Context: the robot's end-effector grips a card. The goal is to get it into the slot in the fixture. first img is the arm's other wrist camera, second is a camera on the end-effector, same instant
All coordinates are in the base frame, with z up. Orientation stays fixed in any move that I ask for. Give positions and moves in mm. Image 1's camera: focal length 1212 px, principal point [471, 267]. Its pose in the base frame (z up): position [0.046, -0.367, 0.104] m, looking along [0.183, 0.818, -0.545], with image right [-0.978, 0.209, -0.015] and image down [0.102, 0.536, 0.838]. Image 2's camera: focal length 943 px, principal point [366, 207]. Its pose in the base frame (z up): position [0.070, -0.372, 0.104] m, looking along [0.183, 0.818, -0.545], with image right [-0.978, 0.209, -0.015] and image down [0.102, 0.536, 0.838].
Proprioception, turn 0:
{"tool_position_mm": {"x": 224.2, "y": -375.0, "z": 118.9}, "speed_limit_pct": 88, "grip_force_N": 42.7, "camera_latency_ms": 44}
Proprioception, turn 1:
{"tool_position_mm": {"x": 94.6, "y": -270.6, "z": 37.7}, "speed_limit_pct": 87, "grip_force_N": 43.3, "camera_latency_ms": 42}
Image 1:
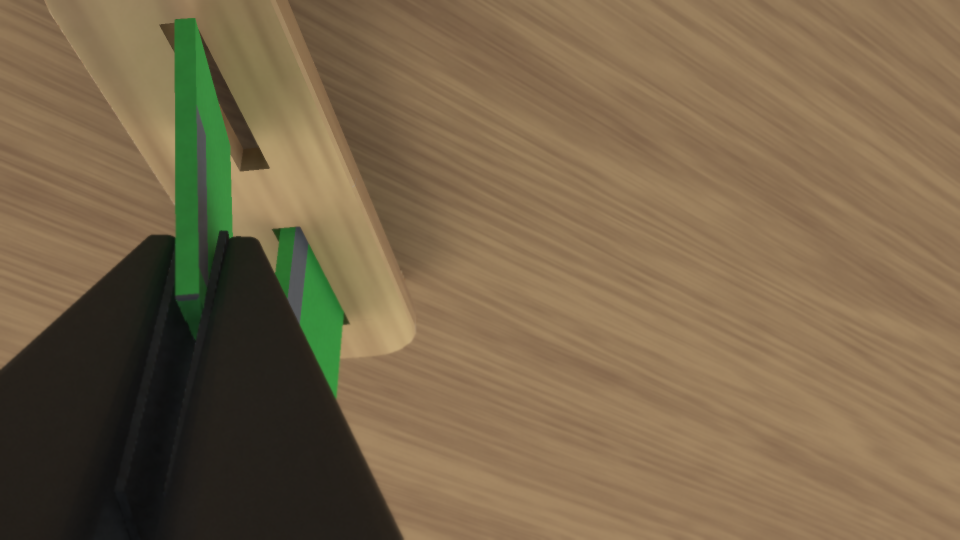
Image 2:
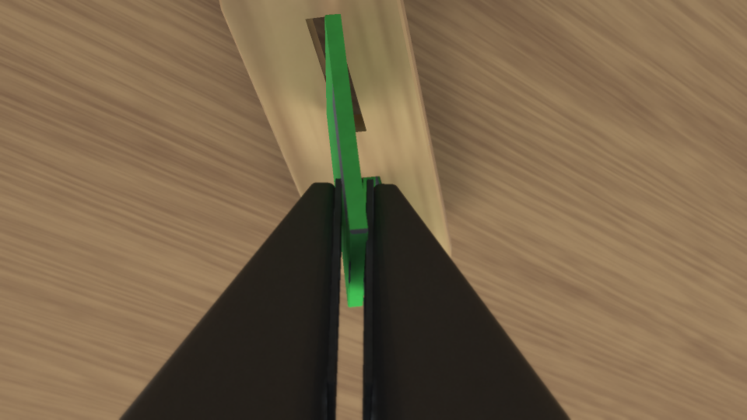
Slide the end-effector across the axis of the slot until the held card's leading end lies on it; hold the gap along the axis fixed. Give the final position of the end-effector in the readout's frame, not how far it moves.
{"x": 94.9, "y": -266.2, "z": 37.7}
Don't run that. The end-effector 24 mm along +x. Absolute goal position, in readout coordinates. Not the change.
{"x": 118.6, "y": -270.6, "z": 37.7}
